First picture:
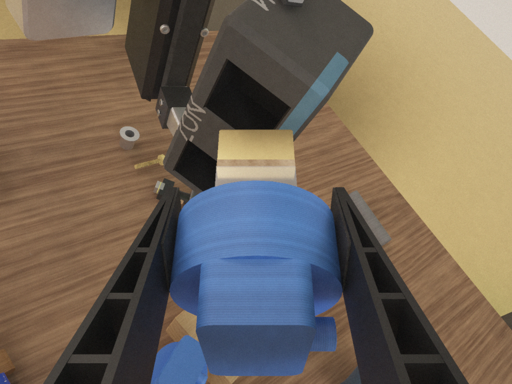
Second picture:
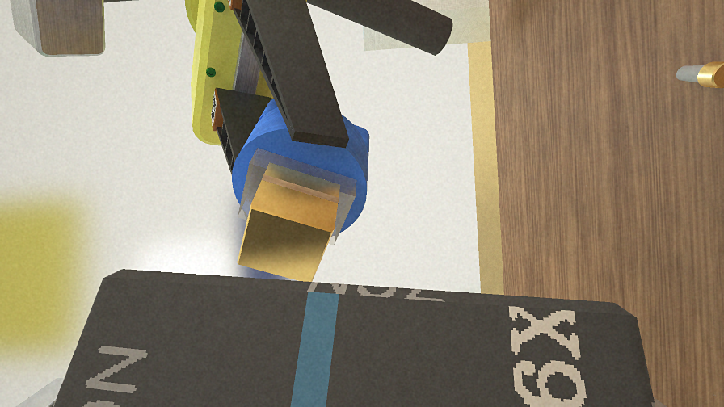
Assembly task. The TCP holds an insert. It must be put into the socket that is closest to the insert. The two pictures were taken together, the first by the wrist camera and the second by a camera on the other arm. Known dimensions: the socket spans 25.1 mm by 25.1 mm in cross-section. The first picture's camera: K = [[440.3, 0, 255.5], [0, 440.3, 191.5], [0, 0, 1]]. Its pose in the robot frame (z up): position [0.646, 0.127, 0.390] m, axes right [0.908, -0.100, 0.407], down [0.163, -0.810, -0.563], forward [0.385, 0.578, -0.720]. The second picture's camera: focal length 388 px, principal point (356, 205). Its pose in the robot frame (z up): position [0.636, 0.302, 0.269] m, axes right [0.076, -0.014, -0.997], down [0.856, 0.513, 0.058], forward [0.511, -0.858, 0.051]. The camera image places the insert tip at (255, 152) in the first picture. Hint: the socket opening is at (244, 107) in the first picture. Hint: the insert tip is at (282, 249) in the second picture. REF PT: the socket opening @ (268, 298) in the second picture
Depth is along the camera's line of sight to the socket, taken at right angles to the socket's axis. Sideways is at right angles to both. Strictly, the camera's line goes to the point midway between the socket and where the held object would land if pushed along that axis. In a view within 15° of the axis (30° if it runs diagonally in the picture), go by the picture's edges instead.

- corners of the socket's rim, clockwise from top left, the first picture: (227, 60), (289, 107), (258, 148), (204, 107)
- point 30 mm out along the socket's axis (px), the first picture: (197, 160)
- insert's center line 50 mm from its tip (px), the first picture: (255, 300)
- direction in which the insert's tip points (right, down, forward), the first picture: [0.00, -0.81, 0.59]
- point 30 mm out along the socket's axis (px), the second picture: (291, 180)
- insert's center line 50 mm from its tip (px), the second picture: (308, 157)
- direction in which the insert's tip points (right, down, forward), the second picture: [-0.04, 0.59, -0.80]
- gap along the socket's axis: 16 mm
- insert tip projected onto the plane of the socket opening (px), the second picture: (271, 309)
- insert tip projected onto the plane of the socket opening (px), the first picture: (277, 124)
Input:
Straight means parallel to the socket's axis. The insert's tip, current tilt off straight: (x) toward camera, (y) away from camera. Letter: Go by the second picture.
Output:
x
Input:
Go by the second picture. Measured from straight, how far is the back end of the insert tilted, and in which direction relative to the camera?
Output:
28°, away from the camera
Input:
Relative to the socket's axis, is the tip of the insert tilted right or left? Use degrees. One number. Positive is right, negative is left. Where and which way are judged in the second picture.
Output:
-4
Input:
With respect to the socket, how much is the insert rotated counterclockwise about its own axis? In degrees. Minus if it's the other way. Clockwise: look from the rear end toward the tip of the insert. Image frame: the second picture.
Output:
24
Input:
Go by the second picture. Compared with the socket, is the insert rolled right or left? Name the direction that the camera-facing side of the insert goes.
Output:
right
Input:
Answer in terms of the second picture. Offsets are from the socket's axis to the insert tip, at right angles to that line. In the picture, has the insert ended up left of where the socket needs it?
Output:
No
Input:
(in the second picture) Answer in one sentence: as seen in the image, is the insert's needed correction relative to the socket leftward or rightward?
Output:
Its needed correction is leftward.
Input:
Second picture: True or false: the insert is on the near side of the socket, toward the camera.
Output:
False
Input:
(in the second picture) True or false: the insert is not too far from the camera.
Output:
False
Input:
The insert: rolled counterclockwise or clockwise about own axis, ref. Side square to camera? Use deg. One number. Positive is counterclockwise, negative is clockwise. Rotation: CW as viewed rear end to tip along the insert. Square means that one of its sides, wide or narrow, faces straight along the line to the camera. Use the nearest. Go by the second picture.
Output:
2
